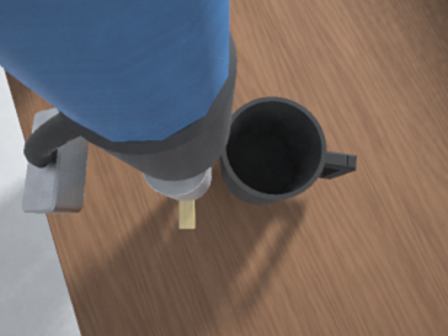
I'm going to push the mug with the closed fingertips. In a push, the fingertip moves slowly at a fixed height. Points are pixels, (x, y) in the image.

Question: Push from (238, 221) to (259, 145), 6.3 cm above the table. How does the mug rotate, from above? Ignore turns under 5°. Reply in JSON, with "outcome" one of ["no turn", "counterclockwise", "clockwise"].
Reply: {"outcome": "clockwise"}
